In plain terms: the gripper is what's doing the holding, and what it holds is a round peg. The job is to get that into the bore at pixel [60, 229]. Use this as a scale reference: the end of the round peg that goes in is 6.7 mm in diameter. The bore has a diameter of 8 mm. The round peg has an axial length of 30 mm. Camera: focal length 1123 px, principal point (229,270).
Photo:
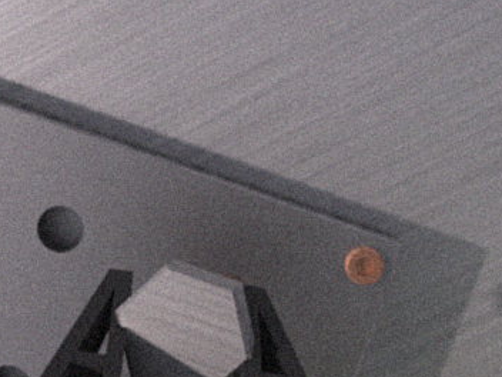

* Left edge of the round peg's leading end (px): (211,295)
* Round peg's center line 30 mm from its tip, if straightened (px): (219,342)
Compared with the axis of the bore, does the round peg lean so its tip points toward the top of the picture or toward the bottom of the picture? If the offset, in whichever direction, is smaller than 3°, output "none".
none
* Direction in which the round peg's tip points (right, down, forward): [0.17, -0.13, 0.98]
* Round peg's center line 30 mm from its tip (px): (182,335)
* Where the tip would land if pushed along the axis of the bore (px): (232,264)
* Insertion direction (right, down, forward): [0.03, -0.16, 0.99]
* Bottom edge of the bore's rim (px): (60,252)
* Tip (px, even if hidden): (227,295)
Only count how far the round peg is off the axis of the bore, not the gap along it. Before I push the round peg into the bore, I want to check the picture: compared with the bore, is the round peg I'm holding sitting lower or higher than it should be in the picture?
lower
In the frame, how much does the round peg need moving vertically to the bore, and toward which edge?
5.9 mm, toward the top edge
